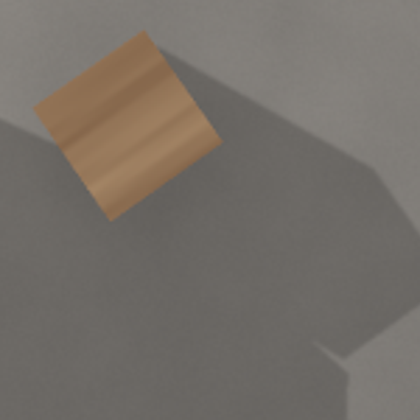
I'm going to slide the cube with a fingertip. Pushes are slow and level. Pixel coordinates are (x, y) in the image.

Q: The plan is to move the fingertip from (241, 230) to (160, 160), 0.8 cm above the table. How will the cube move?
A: It slides along with almost no turn.
